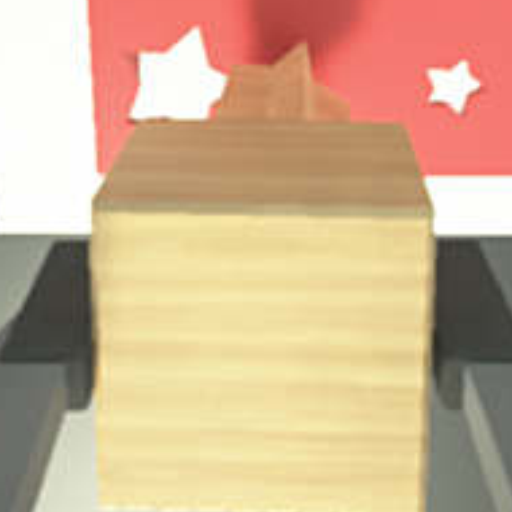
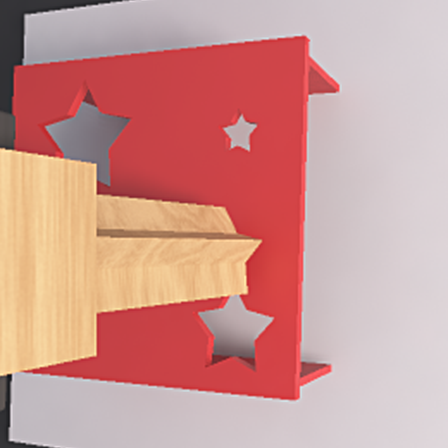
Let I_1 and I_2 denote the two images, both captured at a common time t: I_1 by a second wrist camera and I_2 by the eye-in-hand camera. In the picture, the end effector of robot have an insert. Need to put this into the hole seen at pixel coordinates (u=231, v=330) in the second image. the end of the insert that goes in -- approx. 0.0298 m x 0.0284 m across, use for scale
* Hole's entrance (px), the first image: [177, 88]
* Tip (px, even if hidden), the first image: [283, 99]
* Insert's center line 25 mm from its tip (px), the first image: [280, 133]
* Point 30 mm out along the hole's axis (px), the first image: [163, 141]
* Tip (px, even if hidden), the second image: [226, 254]
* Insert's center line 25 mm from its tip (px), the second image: [178, 255]
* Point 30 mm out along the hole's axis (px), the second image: [184, 339]
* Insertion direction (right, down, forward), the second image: [0.33, 0.03, 0.95]
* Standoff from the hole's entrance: 6.0 mm
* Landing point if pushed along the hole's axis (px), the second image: [234, 254]
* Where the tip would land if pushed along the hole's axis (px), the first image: [283, 89]
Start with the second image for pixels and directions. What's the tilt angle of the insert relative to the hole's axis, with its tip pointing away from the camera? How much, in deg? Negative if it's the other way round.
-6
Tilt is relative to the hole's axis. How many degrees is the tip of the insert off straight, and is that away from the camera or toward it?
6°, toward the camera
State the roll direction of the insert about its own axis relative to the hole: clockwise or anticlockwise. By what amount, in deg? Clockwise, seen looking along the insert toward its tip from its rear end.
0°
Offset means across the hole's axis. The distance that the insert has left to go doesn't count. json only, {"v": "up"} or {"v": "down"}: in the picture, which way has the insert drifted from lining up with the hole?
{"v": "up"}
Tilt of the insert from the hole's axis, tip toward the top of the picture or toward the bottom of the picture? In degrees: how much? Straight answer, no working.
2° up
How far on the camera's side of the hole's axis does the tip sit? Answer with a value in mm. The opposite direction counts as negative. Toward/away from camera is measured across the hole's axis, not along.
+2.7
